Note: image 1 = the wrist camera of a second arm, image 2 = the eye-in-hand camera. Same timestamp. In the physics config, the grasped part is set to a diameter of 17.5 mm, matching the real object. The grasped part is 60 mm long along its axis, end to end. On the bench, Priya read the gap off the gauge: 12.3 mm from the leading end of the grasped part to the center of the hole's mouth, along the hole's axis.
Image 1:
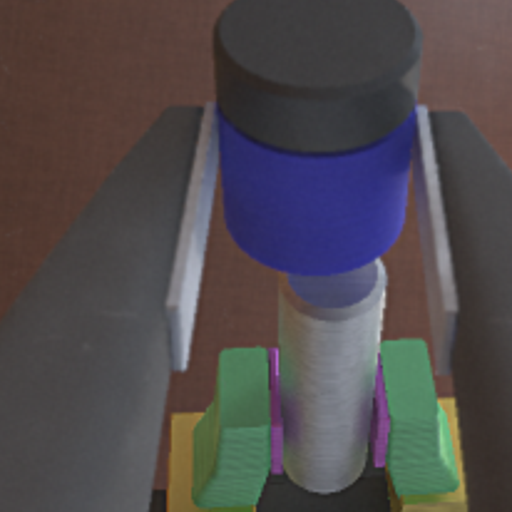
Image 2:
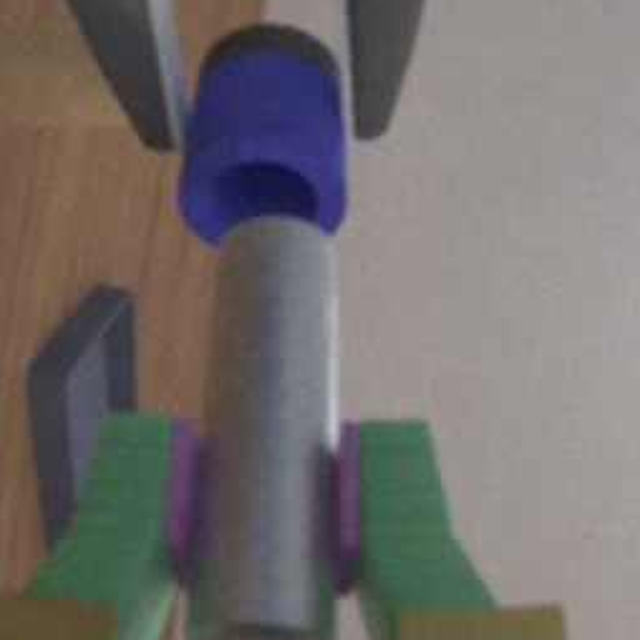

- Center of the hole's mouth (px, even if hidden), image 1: (314, 207)
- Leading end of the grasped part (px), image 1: (332, 271)
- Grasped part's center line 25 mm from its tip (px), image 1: (328, 358)
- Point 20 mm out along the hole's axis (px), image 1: (312, 291)
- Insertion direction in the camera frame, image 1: [0.02, -0.74, -0.67]
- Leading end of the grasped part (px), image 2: (276, 248)
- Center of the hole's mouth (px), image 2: (261, 203)
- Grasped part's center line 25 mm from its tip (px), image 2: (270, 393)
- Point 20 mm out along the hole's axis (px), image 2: (255, 298)
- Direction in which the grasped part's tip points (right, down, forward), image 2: [0.02, -0.69, 0.72]
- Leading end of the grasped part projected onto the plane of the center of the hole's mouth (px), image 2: (279, 192)
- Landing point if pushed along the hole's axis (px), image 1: (334, 217)
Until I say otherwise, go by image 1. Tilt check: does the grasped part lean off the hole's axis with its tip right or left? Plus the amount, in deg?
Right, 0.3°
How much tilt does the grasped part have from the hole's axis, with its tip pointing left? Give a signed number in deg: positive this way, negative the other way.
-0.3
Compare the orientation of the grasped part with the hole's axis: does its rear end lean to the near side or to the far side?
Far side
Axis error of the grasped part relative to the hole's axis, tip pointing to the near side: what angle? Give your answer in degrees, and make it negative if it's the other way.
3.0
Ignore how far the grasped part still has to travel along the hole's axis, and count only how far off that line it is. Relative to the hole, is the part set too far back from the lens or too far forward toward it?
Too far forward toward the lens, 2.1 mm.
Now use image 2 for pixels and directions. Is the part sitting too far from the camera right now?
No
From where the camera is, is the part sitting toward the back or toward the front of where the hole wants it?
front
